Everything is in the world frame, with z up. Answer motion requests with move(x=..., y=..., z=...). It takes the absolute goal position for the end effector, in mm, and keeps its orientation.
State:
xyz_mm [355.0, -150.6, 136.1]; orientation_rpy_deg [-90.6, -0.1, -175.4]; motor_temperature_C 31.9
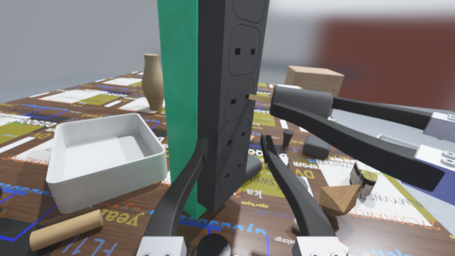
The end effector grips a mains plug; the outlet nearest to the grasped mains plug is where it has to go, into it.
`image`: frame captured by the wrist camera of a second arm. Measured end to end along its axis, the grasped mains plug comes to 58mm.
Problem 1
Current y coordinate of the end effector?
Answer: -150.6 mm
